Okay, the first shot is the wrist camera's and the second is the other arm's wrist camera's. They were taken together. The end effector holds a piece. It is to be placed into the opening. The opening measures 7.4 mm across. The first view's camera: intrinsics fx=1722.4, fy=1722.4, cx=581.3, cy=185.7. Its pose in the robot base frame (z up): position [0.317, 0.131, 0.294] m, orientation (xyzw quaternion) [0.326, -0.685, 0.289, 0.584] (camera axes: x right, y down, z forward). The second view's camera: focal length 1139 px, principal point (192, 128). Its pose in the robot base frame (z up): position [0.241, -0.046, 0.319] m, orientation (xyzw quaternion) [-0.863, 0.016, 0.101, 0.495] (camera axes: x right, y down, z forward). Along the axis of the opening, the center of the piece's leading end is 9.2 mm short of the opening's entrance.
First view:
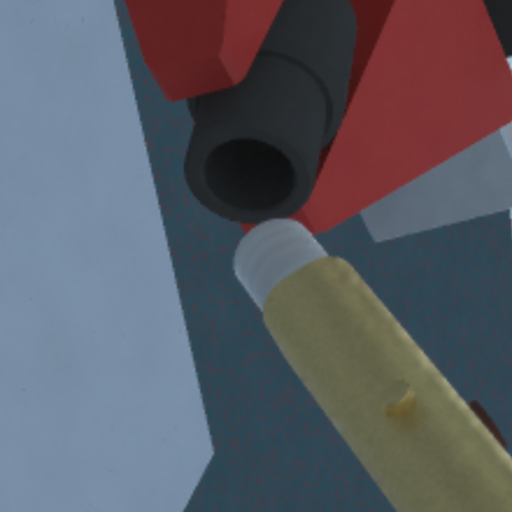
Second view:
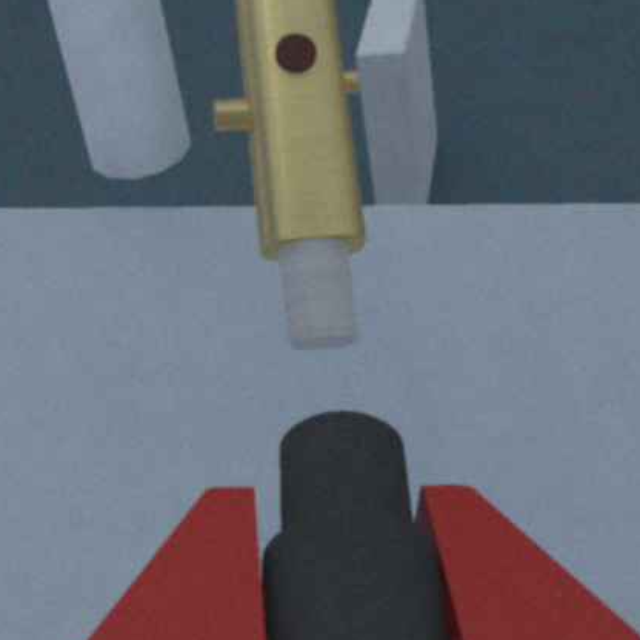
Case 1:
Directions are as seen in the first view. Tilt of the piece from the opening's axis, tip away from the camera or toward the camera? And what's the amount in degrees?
12 degrees away

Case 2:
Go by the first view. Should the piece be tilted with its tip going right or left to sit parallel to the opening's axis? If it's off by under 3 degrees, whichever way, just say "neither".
Right

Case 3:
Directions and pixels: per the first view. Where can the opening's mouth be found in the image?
(248, 176)

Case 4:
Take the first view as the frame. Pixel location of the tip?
(271, 252)

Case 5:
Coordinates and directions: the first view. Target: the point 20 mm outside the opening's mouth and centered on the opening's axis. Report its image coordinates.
(211, 346)

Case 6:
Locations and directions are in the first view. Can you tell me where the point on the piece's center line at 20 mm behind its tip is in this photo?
(387, 401)

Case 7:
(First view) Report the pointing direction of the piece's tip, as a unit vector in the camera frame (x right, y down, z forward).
[-0.53, -0.49, 0.70]

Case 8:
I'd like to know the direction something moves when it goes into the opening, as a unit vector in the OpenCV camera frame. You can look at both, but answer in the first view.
[-0.02, -0.61, 0.79]

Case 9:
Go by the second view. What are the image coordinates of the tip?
(323, 343)

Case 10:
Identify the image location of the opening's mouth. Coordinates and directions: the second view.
(341, 446)

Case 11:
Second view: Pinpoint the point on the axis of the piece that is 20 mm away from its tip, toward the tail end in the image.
(300, 136)

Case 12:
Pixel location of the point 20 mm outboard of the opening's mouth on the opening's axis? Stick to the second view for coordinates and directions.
(329, 278)

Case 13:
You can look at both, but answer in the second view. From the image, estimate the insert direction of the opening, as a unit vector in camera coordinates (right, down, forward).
[-0.05, 0.62, -0.79]

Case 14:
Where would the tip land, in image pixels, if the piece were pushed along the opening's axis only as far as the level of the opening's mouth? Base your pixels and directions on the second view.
(328, 426)

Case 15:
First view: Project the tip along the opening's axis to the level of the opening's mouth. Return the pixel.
(285, 180)

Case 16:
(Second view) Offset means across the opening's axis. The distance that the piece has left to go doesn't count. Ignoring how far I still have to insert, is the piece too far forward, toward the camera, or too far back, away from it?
It's too far forward.

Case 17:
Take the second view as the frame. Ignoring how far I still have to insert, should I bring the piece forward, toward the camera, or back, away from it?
I should bring it back.

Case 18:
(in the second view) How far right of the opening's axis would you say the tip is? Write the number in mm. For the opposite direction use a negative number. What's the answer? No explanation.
-0.9

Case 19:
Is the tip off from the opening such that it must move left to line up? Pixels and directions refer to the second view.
No
